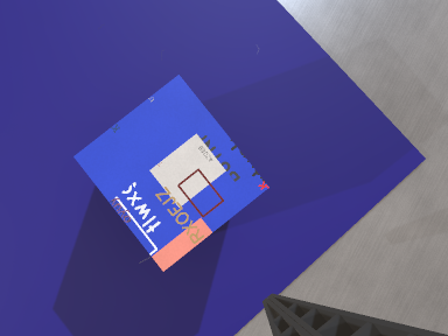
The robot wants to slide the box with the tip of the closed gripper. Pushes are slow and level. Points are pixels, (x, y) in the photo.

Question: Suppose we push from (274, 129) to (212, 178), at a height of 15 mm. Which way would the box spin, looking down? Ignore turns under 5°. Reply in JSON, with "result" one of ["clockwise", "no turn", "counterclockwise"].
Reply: {"result": "clockwise"}
